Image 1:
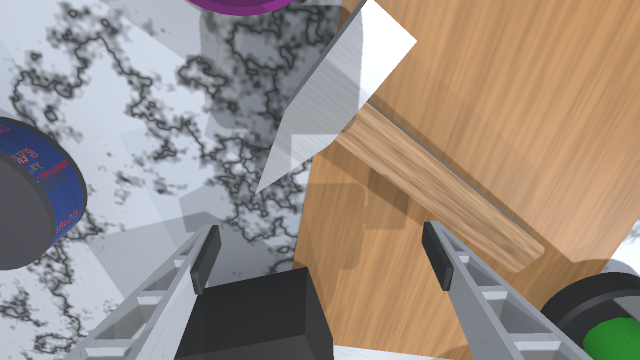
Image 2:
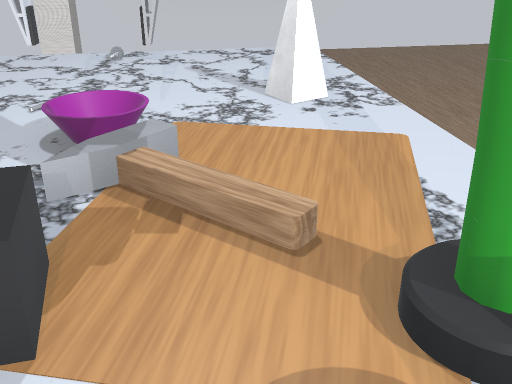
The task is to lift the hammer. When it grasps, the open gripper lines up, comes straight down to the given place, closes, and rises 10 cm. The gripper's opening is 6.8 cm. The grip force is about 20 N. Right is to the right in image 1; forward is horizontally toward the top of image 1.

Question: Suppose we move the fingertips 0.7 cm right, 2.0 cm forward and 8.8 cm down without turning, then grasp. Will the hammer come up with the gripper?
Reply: Yes
